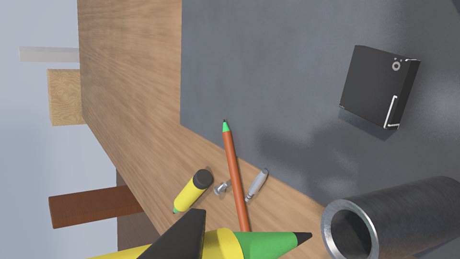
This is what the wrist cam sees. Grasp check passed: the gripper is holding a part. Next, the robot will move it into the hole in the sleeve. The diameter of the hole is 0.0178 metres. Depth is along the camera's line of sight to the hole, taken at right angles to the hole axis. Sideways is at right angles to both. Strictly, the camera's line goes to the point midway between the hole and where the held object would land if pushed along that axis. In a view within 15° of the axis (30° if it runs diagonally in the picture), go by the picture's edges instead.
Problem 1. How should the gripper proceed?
Shift the part 0.0039 m down in the image and 0.0055 m closer to the camera. Then push it straight in.
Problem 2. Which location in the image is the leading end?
[310, 234]
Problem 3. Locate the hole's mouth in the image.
[346, 236]
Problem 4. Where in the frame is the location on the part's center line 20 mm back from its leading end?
[262, 248]
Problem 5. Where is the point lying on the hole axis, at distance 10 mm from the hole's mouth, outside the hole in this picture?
[324, 243]
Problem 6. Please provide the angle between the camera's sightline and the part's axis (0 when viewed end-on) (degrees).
51
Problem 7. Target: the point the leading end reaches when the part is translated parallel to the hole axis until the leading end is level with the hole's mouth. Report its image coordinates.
[331, 228]
